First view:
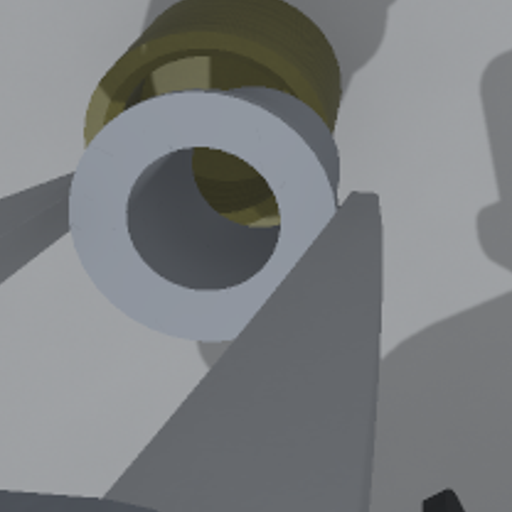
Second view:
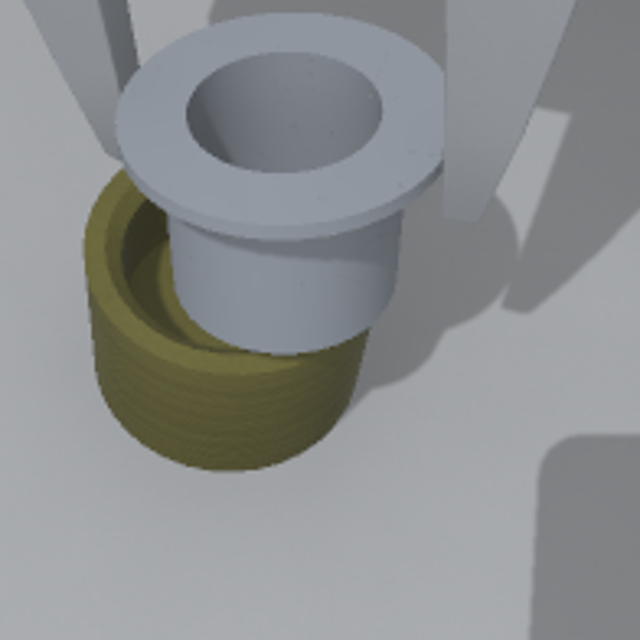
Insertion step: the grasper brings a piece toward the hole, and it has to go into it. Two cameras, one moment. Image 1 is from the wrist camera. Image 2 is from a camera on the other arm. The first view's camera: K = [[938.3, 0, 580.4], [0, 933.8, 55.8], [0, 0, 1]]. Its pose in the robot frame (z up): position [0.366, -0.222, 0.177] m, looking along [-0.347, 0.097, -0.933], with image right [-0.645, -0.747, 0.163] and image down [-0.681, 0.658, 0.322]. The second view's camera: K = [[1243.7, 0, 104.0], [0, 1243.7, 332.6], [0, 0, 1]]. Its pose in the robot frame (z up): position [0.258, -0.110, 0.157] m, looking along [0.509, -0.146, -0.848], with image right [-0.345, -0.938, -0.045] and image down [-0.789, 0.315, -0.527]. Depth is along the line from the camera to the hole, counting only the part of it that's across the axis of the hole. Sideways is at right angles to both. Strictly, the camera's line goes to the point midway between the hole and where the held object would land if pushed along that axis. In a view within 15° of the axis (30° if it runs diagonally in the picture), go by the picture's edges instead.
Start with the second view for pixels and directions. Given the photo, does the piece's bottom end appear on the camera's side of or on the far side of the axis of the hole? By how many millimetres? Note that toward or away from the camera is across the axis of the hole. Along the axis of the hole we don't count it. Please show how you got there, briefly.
The second view: leading end at (283, 270), hole at (233, 244)
The first view: leading end at (257, 166), hole at (209, 142)
Let g be the gap along the axis, d the offset away from the second view's camera, and s the offset to the right in the second view
s ≈ 6.6 mm
In the second view it looks -2.8 mm out along the axis: 0.59 g + 0.81 d - 0.03 s = -2.8
In the first view it looks 0.7 mm out along the axis: 0.44 g - 0.66 d - 0.6 s = 0.7
Solving: g = 2.8 mm, d = -5.2 mm
So: Camera's side, 5.2 mm
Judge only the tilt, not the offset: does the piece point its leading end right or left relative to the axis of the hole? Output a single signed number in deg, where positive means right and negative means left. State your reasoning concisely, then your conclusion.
Leading end at (283, 270)
20 mm back along its center line: (283, 143)
If it were straight, that would be at (297, 166)
The difference has a component of 16.4 px left
At about 9.14 px/mm, that's 16.4 / 9.14 = 1.8 mm
Its rear end leans asin(1.8 / 20) = 5° that way, so its leading end points right
So: 5
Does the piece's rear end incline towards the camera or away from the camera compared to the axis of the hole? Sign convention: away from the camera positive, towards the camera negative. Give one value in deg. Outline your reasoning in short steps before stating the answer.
If it were straight, the piece would be seen about 35° from end-on
It's seen about 45° from end-on
Its rear end leans 45 - 35 = 10° away from the camera, so its leading end points towards the camera
So: 10
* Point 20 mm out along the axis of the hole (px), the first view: (181, 198)
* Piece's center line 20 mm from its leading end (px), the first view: (215, 208)
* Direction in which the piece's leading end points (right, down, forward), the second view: [0.11, 0.67, 0.74]
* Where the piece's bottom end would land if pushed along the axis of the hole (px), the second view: (282, 283)
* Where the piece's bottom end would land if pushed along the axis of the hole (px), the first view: (259, 159)
